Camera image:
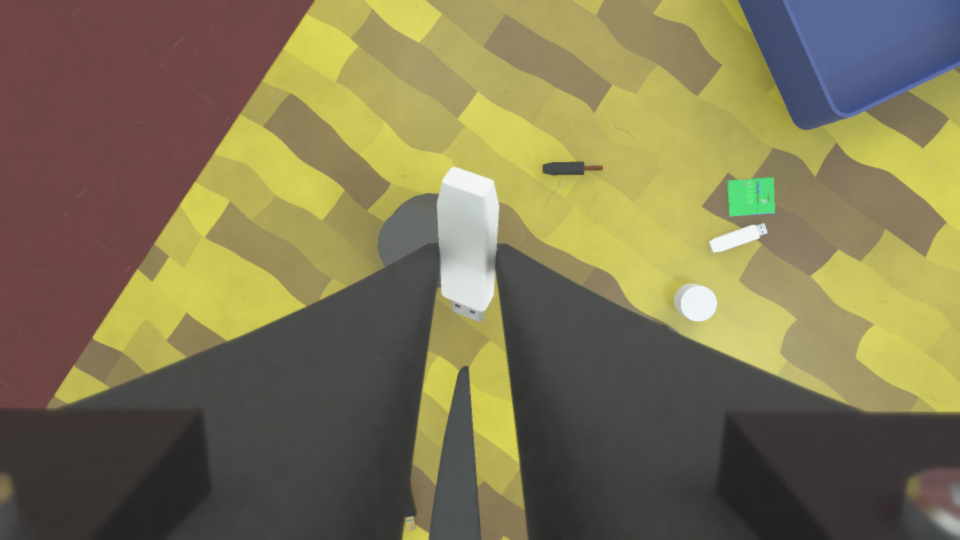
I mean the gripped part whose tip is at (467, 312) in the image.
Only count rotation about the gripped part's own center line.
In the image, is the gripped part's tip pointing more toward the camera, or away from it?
Away
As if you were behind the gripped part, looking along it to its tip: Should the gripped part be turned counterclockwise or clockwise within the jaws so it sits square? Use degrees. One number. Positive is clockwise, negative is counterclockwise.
-25
